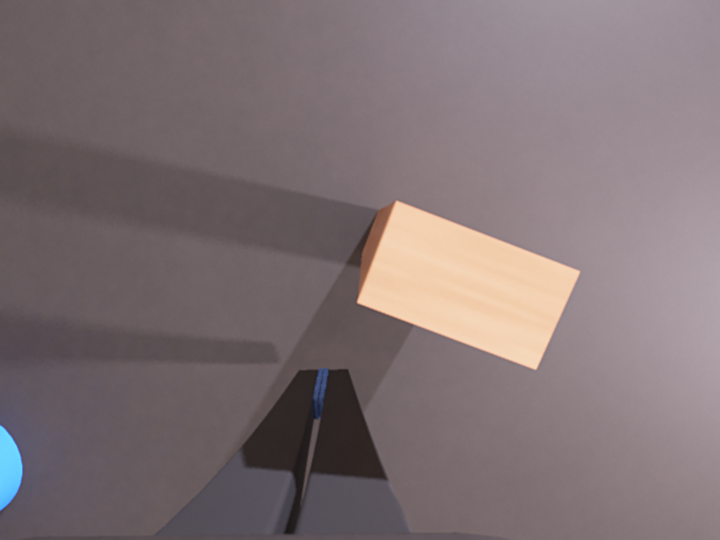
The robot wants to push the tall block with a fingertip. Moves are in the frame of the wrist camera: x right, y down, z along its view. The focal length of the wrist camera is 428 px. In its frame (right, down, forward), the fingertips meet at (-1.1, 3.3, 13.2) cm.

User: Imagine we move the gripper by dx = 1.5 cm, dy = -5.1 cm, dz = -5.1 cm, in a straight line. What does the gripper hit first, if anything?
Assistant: The tall block

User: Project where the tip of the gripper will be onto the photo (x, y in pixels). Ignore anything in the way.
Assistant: (382, 173)
